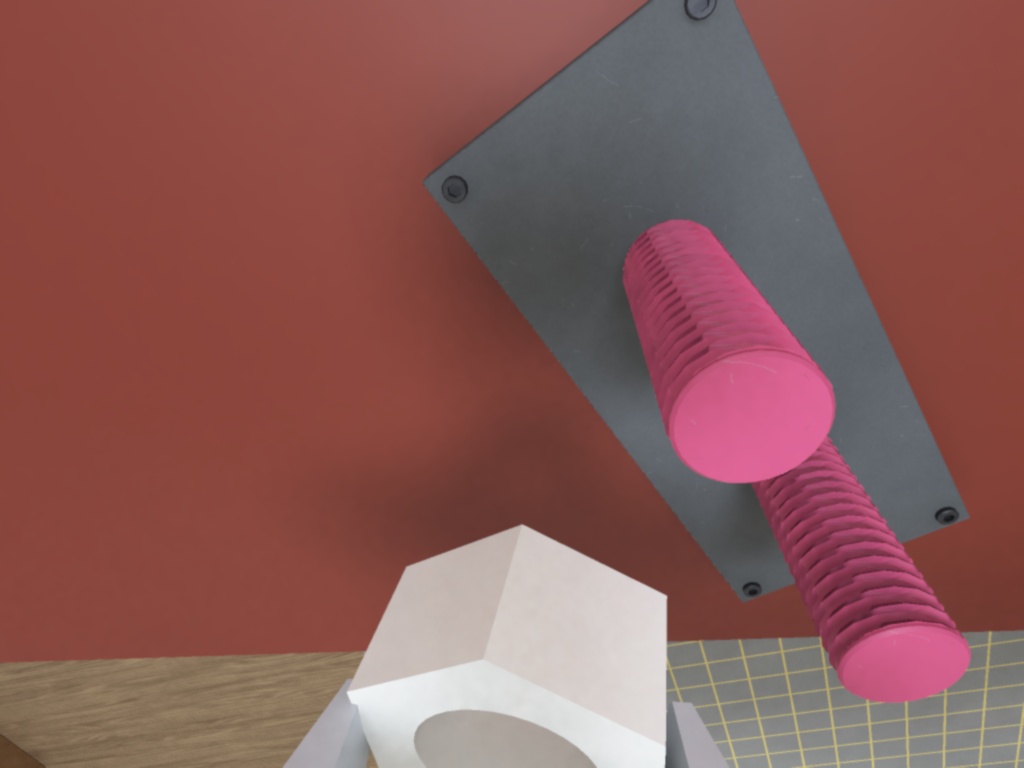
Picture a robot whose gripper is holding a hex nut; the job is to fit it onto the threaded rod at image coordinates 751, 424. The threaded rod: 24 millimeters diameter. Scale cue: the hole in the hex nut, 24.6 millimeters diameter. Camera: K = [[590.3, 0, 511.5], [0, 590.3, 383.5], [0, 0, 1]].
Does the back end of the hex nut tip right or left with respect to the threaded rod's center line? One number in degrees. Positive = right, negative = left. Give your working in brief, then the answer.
Leading end at x=536, y=627
20 mm back along its center line: x=506, y=763
If it were straight, that would be at x=532, y=765
The difference has a component of 25.6 px left
At about 7.72 px/mm, that's 25.6 / 7.72 = 3.3 mm
Its back end leans asin(3.3 / 20) = 9° that way, so its leading end points right
So: -9

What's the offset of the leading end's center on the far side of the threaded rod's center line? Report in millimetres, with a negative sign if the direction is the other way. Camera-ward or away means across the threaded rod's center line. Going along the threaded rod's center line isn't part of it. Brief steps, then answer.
Leading end at x=536, y=627, threaded rod at x=751, y=424
Gap along the axis ≈ 12.3 mm
Pushed straight on, it lands at x=537, y=566
Its miss has a component of 111.1 px farther from the camera
Scale that way ≈ 4.78 px/mm
Offset = 111.1 / 4.78 = 23.2 mm
So: 23.2
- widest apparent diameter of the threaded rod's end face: 161 px
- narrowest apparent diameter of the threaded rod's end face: 121 px
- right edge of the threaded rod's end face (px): x=832, y=411
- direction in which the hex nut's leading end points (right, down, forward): [0.22, -0.52, 0.82]
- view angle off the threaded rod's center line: 39°
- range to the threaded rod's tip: 9.1 cm
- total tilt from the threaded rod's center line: 10°
